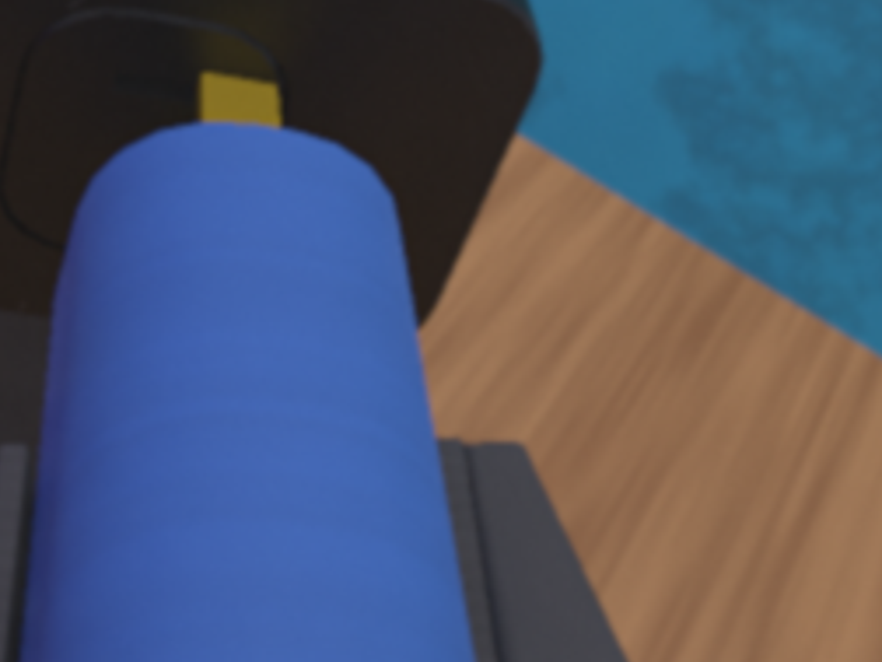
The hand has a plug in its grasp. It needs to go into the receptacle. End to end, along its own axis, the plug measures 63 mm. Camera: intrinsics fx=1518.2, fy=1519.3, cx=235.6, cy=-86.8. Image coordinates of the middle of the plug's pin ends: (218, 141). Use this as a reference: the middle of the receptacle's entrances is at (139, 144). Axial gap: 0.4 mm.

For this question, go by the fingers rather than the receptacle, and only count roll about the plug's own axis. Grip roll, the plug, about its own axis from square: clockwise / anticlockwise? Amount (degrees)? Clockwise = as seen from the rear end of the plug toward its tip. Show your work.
Across its tip, its midline runs from (182, 135) to (254, 148)
Square in the fingers, that would run from (181, 142) to (256, 140)
So it's rolled about 14° clockwise
=> clockwise, 14 degrees

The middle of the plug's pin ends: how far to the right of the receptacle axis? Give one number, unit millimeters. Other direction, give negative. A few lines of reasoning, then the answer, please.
Tip at (218, 141), receptacle at (139, 144)
Gap along the axis ≈ 0.4 mm
Pushed straight in, it lands at (218, 138)
Its miss has a component of 79.2 px to the right
Scale that way ≈ 11.76 px/mm
Offset = 79.2 / 11.76 = 6.7 mm
=> 6.7

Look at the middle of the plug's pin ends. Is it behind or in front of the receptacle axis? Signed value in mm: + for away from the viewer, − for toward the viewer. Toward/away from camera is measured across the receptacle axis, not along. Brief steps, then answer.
Tip at (218, 141), receptacle at (139, 144)
Gap along the axis ≈ 0.4 mm
Pushed straight in, it lands at (218, 138)
Its miss has a component of 6.3 px toward the viewer
Scale that way ≈ 8.81 px/mm
Offset = 6.3 / 8.81 = 0.7 mm
=> -0.7

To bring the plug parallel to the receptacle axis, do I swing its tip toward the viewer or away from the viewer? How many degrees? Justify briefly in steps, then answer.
If it were straight, the plug would be seen about 42° from end-on
It's seen about 40° from end-on
Its rear end leans 42 - 40 = 2° toward the viewer, so its tip points away from the viewer
=> toward, 2 degrees

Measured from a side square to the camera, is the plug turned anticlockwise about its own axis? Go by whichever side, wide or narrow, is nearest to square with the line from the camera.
no

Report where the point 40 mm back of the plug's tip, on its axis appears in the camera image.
(232, 557)

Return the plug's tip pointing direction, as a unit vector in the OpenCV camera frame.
[-0.03, -0.52, 0.85]

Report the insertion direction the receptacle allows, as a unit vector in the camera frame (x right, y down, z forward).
[-0.03, -0.55, 0.83]

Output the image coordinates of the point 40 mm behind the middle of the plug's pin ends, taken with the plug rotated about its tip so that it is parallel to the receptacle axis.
(229, 573)
